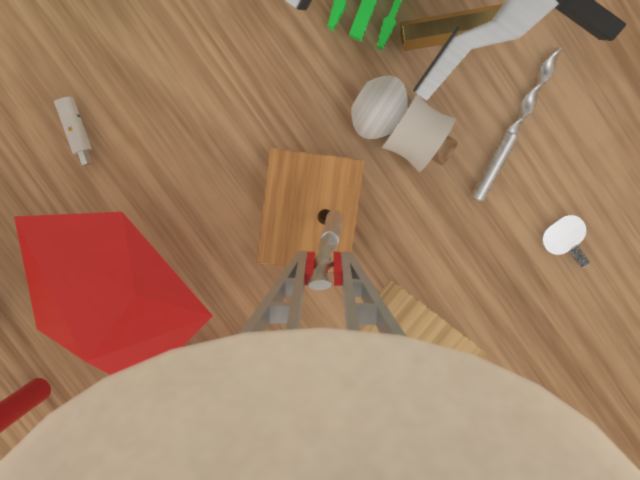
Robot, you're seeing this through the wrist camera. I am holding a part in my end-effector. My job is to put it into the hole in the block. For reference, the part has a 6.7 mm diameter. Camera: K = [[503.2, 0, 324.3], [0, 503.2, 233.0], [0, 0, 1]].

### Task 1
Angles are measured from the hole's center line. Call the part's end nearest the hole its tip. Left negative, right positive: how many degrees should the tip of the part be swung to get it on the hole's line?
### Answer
-2°
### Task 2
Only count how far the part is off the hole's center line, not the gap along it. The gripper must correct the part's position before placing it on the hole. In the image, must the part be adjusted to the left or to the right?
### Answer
To the left
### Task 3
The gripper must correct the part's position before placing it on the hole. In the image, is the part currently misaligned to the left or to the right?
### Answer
To the right
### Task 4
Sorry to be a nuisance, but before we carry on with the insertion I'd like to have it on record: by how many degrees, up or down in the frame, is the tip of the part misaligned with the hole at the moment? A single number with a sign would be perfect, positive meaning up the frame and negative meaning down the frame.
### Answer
+10°
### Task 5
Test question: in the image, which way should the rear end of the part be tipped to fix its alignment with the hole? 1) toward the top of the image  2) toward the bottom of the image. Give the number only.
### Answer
1
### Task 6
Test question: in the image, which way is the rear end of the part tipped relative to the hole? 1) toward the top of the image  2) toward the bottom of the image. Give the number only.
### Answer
2
